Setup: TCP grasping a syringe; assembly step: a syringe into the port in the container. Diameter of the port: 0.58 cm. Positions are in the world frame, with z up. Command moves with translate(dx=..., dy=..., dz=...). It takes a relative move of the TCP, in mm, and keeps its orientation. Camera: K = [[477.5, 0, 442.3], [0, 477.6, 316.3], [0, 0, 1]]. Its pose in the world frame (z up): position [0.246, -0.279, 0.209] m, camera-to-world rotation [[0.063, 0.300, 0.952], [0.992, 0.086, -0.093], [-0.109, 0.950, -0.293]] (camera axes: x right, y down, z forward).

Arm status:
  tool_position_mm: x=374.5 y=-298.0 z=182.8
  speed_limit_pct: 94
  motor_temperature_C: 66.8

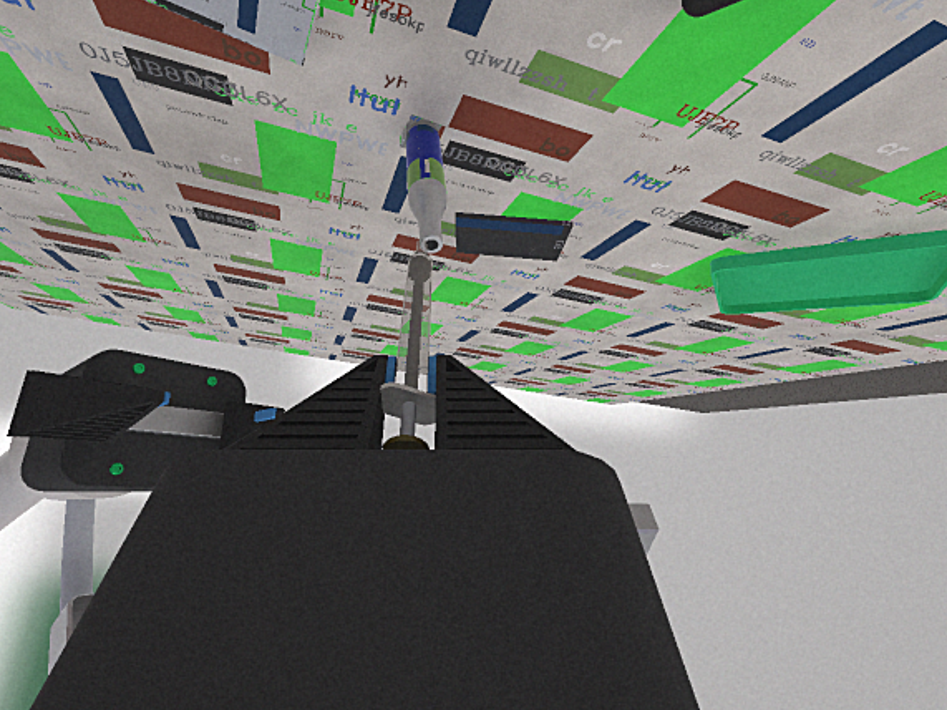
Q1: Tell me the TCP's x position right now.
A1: 374.5

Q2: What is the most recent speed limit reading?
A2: 94%

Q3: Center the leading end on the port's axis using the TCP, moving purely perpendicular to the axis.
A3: translate(dx=3.5, dy=3.8, dz=0.8)
